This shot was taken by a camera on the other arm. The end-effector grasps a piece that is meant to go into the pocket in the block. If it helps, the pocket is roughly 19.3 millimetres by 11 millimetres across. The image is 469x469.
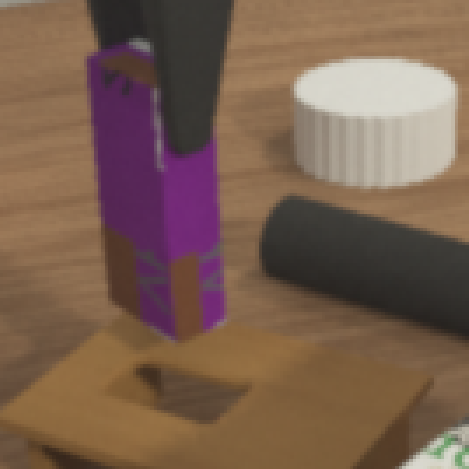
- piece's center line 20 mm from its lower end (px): (156, 187)
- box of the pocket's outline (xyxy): [97, 351, 251, 422]
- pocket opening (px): (173, 385)
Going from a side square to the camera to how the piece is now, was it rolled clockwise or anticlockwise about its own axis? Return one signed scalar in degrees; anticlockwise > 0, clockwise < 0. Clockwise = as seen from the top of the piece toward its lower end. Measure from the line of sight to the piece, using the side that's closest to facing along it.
33
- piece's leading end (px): (167, 312)
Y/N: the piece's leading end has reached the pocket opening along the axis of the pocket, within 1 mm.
no
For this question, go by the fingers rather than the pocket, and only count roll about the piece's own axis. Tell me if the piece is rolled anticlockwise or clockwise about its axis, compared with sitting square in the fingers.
anticlockwise
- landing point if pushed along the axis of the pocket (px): (170, 352)
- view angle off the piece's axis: 60°
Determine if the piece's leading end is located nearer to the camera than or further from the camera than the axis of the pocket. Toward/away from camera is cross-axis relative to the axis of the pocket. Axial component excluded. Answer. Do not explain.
further
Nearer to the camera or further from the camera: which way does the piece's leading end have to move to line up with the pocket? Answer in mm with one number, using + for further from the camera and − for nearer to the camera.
-9.2
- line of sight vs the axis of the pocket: 57°
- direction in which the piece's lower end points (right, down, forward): [-0.05, 0.82, 0.57]
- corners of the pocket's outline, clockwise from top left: (97, 388), (141, 351), (251, 383), (209, 422)
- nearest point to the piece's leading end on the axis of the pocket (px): (169, 344)
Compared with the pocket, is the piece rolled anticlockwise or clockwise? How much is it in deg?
20° clockwise
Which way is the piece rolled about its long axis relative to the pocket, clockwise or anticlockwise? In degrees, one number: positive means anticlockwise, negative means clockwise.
-20
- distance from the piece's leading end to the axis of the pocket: 9.2 mm
